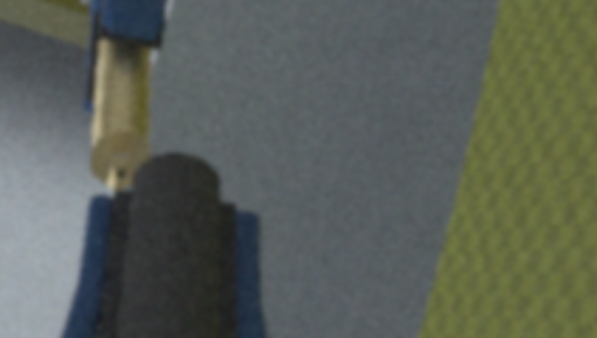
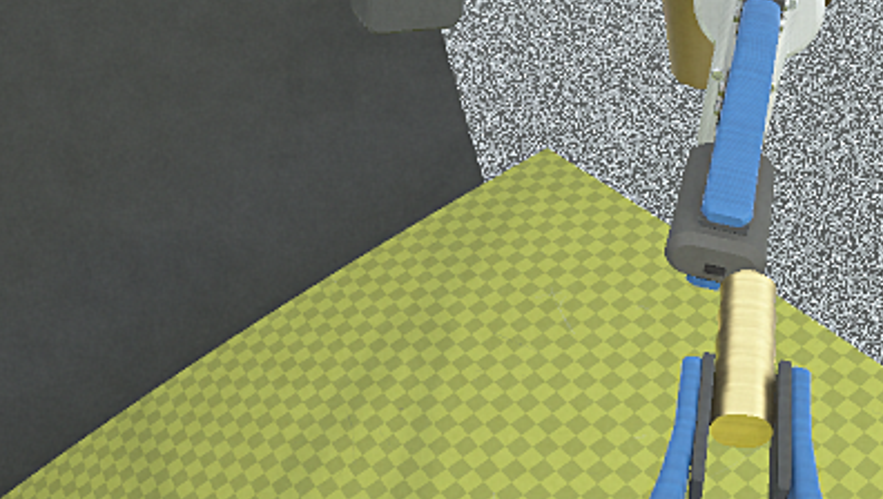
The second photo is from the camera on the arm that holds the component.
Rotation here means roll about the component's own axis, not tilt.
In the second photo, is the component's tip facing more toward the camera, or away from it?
Away
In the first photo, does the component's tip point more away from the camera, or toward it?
Toward
